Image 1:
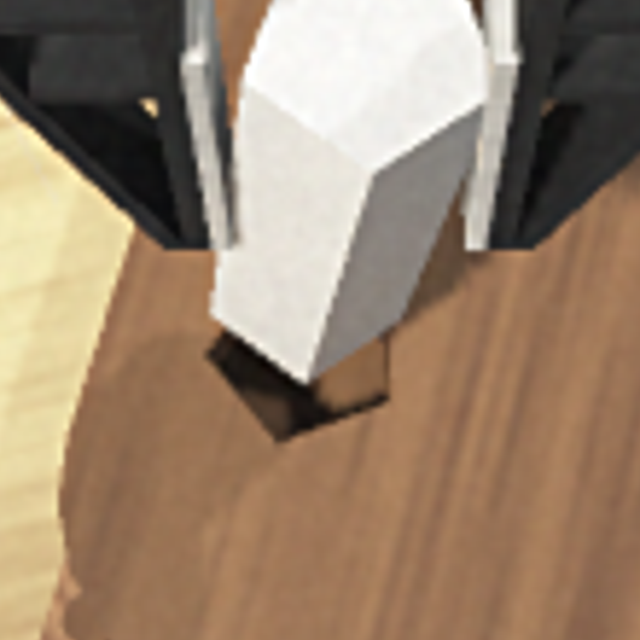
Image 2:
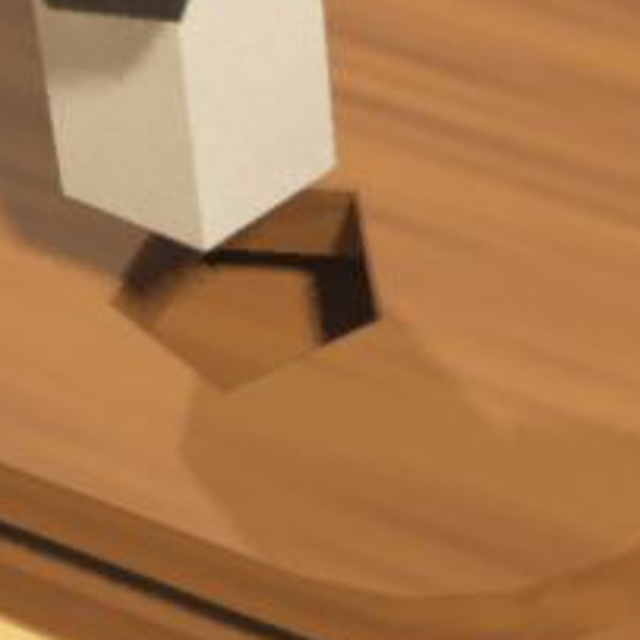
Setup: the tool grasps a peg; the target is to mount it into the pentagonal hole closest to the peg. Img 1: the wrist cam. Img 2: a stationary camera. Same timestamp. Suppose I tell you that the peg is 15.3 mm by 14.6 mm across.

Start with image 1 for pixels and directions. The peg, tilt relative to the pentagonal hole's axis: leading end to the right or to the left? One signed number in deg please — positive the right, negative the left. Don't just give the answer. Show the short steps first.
Leading end at [306, 287]
30 mm back along its center line: [342, 156]
If it were straight, that would be at [299, 141]
The difference has a component of 41.5 px to the right
At about 14.79 px/mm, that's 41.5 / 14.79 = 2.8 mm
Its back end leans asin(2.8 / 30) = 5° that way, so its leading end points to the left
Final answer: -5
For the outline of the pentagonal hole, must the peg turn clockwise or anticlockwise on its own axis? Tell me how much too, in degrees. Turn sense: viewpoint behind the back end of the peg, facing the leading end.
Clockwise, 15°
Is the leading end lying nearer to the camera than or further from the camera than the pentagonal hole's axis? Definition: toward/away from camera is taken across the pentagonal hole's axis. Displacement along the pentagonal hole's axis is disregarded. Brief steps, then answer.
Image 1: leading end at [306, 287], pentagonal hole at [305, 348]
Image 2: leading end at [197, 149], pentagonal hole at [251, 273]
Let g be the gap along the axis, d the offset away from image 1's camera, and s the offset to the right in image 1
s ≈ 0.3 mm
In image 1 it looks 4.9 mm out along the axis: 0.3 g + 0.95 d = 4.9
In image 2 it looks 7.5 mm out along the axis: 0.63 g + 0.27 d + 0.73 s = 7.5
Solving: g = 10.8 mm, d = 1.7 mm
Final answer: Further
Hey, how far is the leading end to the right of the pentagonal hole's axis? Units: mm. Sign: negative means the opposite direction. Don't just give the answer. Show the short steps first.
Leading end at [306, 287], pentagonal hole at [305, 348]
Gap along the axis ≈ 10.9 mm
Pushed straight in, it lands at [307, 329]
Its miss has a component of 3.0 px to the right
Scale that way ≈ 11.68 px/mm
Offset = 3.0 / 11.68 = 0.3 mm
Final answer: +0.3
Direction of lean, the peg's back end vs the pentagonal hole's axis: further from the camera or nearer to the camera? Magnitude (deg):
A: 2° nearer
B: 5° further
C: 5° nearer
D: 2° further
A
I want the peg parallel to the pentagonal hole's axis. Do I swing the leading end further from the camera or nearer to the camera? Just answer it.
Nearer
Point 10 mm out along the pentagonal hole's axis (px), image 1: [303, 311]
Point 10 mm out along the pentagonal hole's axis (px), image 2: [227, 164]
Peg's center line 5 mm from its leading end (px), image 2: [190, 85]
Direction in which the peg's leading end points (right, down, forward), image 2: [0.02, 0.73, 0.68]
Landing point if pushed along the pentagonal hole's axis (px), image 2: [223, 267]
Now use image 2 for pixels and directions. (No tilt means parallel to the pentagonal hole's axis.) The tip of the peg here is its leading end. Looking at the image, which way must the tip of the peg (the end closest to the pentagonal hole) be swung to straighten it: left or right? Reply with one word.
right
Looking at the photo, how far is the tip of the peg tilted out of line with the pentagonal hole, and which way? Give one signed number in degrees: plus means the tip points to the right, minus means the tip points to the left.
-4°
